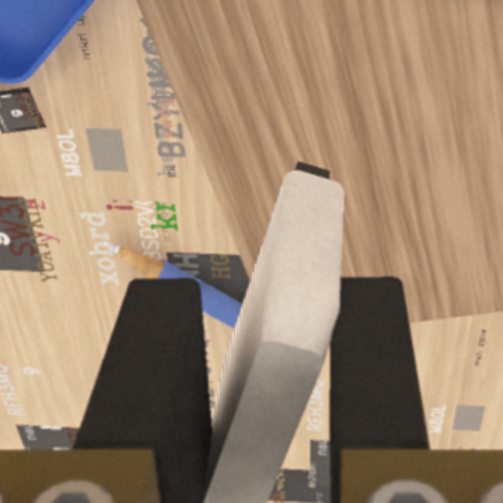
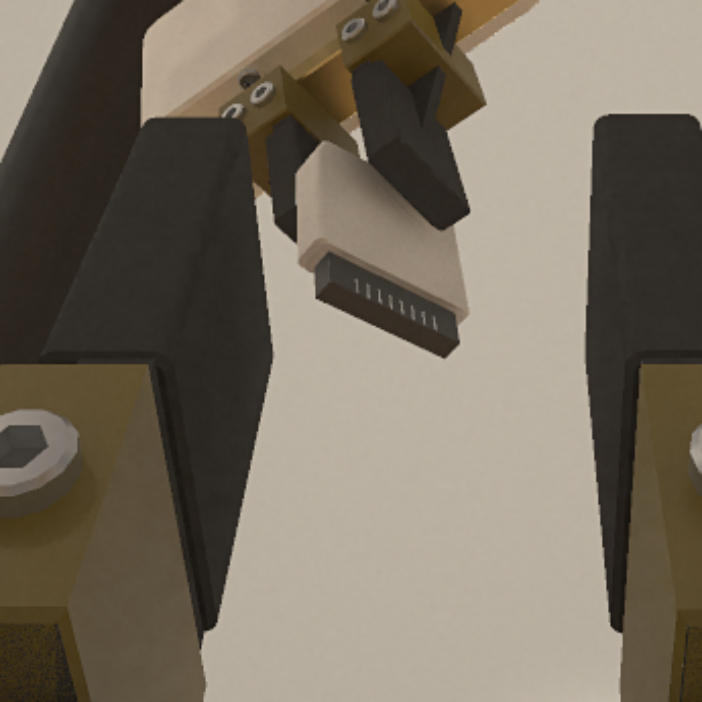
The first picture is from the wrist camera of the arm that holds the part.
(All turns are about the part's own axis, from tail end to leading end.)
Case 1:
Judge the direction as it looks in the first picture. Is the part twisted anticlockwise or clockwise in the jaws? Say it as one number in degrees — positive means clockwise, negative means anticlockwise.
18
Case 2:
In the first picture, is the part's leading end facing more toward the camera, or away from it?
Away
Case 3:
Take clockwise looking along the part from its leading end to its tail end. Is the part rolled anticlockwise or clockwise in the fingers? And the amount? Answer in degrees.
Anticlockwise, 18°
